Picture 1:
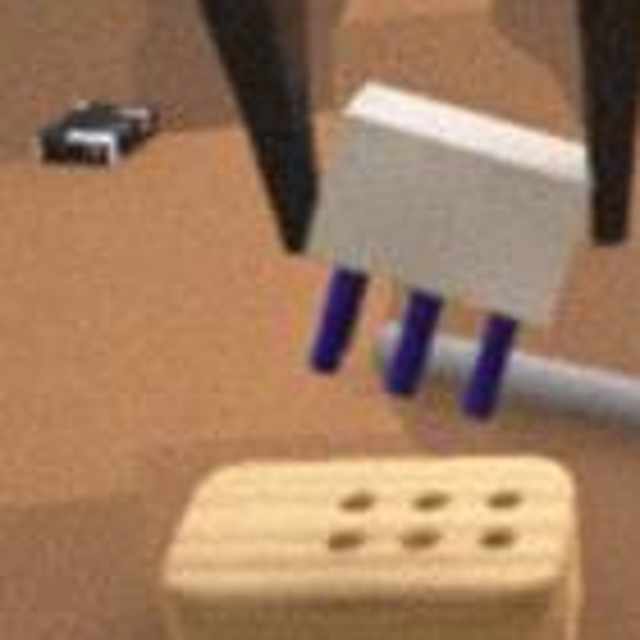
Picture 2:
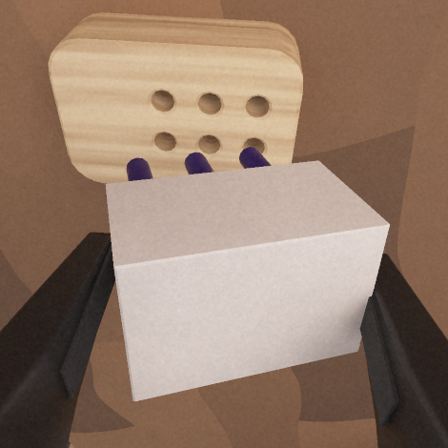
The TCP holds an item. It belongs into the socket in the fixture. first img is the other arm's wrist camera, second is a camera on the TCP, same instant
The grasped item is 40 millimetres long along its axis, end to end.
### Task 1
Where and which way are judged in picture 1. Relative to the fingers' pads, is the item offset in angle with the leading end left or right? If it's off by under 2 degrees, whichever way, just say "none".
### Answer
left
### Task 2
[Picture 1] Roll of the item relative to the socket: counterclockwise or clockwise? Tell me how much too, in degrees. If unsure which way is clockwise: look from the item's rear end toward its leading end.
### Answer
0 degrees
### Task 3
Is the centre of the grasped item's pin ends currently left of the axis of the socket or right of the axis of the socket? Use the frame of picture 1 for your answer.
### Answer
left
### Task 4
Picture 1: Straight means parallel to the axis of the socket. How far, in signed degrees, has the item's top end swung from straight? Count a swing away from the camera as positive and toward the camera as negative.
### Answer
+7°
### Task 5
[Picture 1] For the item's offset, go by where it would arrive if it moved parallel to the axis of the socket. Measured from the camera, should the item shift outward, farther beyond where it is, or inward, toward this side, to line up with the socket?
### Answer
Outward
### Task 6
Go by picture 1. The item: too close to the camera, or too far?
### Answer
Too close
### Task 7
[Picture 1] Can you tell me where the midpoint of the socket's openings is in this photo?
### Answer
(424, 518)
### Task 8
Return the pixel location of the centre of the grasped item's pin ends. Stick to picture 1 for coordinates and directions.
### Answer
(404, 380)
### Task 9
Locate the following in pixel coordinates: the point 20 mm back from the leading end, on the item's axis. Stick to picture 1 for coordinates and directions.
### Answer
(439, 258)
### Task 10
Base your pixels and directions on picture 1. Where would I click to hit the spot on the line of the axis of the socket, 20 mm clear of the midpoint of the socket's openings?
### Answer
(411, 406)
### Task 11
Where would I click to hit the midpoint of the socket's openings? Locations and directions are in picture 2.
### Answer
(209, 126)
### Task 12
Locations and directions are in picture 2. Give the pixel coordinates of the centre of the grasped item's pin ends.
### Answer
(195, 187)
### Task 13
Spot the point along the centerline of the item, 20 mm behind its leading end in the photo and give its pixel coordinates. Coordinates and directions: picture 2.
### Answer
(220, 238)
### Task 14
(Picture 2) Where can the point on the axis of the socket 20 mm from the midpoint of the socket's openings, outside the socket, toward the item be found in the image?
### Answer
(200, 171)
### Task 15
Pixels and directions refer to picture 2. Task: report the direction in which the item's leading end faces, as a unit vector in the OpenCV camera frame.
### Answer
[-0.26, -0.50, 0.83]
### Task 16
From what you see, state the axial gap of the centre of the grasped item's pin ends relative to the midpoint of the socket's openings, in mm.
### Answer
25
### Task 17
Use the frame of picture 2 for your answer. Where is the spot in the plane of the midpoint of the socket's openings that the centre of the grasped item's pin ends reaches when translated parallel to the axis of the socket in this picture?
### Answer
(207, 129)
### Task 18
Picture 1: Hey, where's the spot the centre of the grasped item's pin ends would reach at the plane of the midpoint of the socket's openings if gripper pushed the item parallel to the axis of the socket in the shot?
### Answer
(420, 521)
